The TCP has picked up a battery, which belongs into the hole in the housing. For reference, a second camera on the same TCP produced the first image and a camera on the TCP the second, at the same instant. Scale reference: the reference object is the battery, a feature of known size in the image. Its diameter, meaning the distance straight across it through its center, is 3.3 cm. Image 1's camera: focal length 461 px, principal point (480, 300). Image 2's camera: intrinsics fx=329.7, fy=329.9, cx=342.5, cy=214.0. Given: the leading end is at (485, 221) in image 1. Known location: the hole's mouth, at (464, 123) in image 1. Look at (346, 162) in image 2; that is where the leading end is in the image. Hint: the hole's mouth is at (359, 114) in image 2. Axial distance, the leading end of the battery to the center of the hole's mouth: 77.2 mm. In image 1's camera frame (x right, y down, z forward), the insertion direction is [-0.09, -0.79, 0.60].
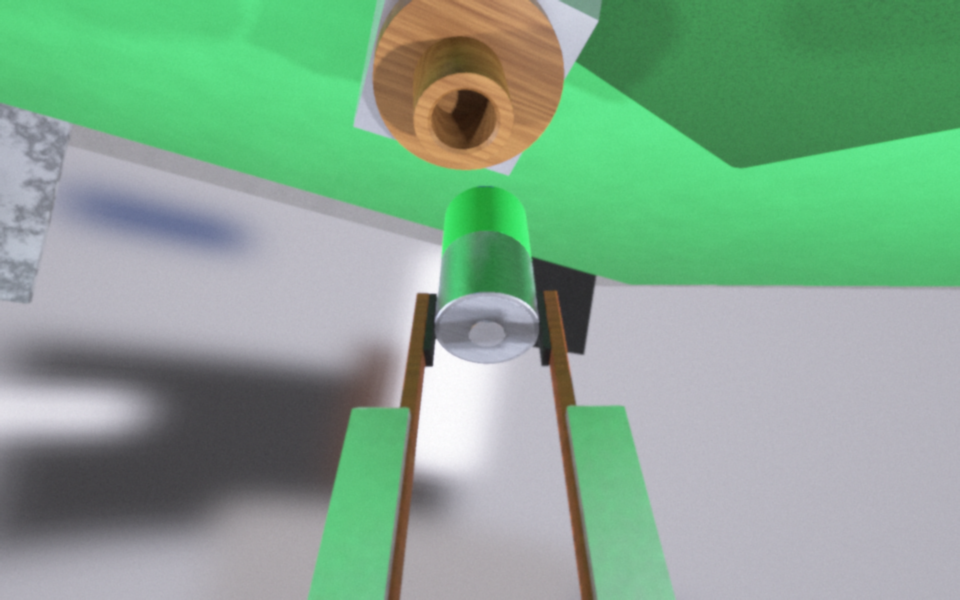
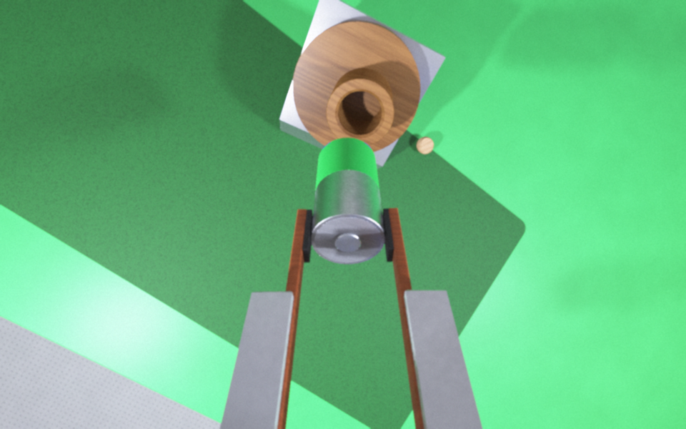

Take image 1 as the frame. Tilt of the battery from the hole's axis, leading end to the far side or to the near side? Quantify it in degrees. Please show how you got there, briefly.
Leading end at (485, 221)
50 mm back along its center line: (486, 307)
If it were straight, that would be at (499, 322)
The difference has a component of 14.3 px to the near side
At about 1.71 px/mm, that's 14.3 / 1.71 = 8.4 mm
Its back end leans asin(8.4 / 50) = 10° that way, so its leading end points to the far side
Answer: Far side, 10°
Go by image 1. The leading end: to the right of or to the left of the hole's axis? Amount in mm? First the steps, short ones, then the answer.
Leading end at (485, 221), hole at (464, 123)
Gap along the axis ≈ 77.2 mm
Pushed straight in, it lands at (470, 116)
Its miss has a component of 7.1 px right
Scale that way ≈ 1.96 px/mm
Offset = 7.1 / 1.96 = 3.6 mm
Answer: Right, 3.6 mm
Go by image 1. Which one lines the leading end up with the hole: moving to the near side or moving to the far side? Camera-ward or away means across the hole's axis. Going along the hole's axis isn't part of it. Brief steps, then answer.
Image 1: leading end at (485, 221), hole at (464, 123)
Image 2: leading end at (346, 162), hole at (359, 114)
Let g be the gap along the axis, d the offset away from image 1's camera, and s the offset to the right in image 1
s ≈ 3.6 mm
In image 1 it looks 38.1 mm out along the axis: 0.53 g + 0.85 d - 0.01 s = 38.1
In image 2 it looks 27.1 mm out along the axis: 0.3 g - 0.93 d + 0.22 s = 27.1
Solving: g = 77.3 mm, d = -3.3 mm
Answer: Far side
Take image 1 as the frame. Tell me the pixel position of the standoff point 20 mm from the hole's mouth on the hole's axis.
(467, 146)
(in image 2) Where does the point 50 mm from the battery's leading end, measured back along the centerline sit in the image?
(347, 224)
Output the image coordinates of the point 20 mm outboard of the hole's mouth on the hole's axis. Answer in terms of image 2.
(358, 123)
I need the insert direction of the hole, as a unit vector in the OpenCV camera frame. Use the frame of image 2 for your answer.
[0.09, -0.56, 0.82]
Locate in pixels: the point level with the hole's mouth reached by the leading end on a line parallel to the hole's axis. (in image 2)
(355, 118)
